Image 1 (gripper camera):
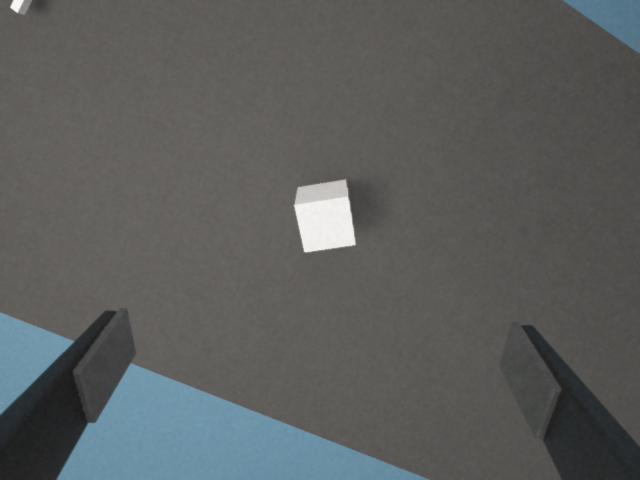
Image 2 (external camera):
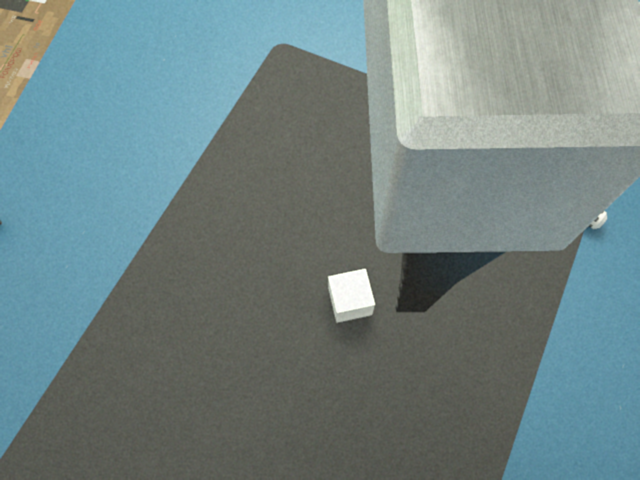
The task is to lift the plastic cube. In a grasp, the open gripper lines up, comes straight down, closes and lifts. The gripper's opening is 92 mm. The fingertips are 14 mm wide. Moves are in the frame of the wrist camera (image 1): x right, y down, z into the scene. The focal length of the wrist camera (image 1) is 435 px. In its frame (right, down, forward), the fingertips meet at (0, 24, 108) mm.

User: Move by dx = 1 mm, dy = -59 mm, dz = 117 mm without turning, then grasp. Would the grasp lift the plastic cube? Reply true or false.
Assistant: false

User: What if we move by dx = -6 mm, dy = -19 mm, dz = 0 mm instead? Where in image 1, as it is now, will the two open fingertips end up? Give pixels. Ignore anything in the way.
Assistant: (108, 252) and (479, 265)
